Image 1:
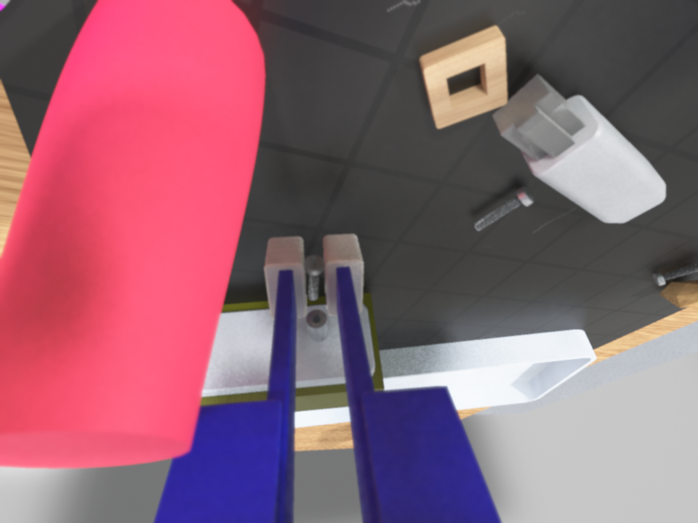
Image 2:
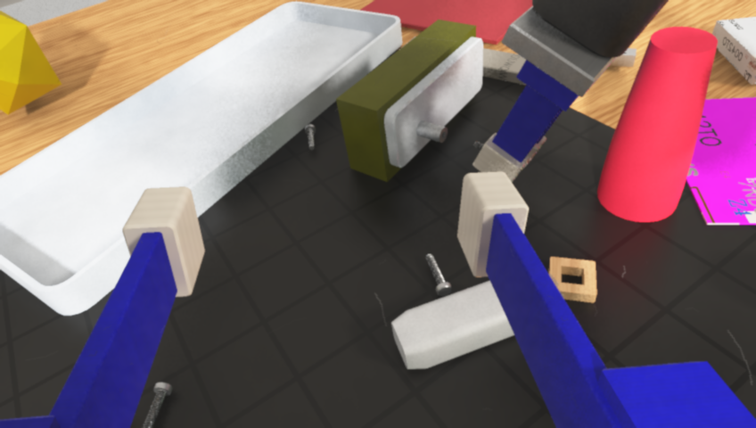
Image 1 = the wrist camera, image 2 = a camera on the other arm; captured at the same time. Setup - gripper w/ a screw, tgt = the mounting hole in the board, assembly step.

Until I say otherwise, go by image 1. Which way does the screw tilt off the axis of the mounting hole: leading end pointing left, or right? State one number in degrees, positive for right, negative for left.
-5
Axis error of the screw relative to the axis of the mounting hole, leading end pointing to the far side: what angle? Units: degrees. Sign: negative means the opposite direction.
-1
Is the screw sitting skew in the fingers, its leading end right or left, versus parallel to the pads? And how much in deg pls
3° left
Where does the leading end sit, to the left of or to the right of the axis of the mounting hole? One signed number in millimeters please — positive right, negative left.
0.0
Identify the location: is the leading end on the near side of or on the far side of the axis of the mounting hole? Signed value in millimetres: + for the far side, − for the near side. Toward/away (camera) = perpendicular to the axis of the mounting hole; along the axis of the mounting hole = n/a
-0.1
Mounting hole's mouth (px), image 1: (316, 318)
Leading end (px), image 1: (313, 296)
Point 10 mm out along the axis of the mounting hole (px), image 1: (314, 305)
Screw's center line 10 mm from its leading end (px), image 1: (313, 278)
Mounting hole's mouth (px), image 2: (443, 134)
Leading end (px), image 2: (475, 144)
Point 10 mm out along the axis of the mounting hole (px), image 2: (463, 140)
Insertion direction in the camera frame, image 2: [-0.80, -0.34, 0.50]
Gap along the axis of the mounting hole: 16.0 mm
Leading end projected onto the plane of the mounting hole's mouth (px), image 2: (443, 134)
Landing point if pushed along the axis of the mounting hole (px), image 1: (316, 318)
